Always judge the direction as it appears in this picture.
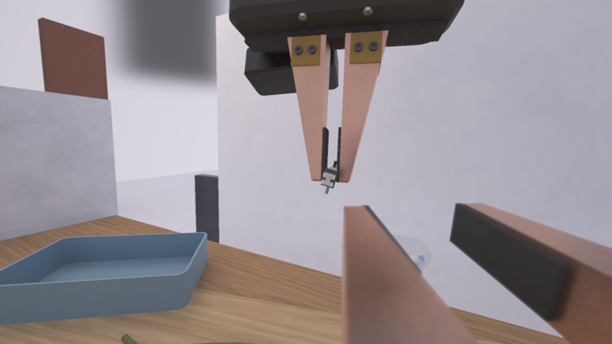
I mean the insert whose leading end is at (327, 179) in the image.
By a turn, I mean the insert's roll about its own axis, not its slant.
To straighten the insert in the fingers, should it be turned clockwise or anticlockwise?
Anticlockwise
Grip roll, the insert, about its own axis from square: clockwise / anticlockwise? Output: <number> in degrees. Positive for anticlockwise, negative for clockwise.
-14
